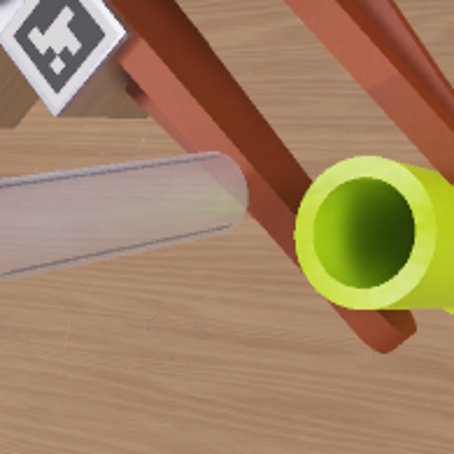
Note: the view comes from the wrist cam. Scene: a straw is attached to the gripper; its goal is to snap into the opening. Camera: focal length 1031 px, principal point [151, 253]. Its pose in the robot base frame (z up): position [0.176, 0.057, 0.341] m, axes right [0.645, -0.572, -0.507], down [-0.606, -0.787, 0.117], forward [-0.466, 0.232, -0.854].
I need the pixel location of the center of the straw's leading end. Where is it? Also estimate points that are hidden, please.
[215, 193]
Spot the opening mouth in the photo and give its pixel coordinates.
[362, 232]
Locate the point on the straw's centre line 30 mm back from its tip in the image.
[32, 225]
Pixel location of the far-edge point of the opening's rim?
[313, 226]
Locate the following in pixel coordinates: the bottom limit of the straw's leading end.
[216, 234]
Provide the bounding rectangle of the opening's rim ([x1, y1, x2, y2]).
[313, 177, 415, 288]
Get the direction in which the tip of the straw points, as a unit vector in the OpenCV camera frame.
[0.71, -0.16, 0.69]
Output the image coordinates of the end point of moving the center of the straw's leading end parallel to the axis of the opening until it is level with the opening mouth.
[221, 194]
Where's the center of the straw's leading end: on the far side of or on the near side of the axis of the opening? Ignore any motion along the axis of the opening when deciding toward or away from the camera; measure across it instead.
Far side
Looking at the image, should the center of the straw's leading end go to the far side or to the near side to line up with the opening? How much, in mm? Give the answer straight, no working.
Near side, 20 mm
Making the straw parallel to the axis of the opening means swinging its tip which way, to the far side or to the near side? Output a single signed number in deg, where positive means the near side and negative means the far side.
-7
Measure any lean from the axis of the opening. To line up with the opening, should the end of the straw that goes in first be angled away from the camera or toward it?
away
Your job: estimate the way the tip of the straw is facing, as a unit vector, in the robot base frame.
[0.23, -0.12, -0.97]
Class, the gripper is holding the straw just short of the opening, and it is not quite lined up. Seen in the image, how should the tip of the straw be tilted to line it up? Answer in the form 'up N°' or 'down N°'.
down 12°
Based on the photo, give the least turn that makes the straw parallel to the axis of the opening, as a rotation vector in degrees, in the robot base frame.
[-4, 13, -3]
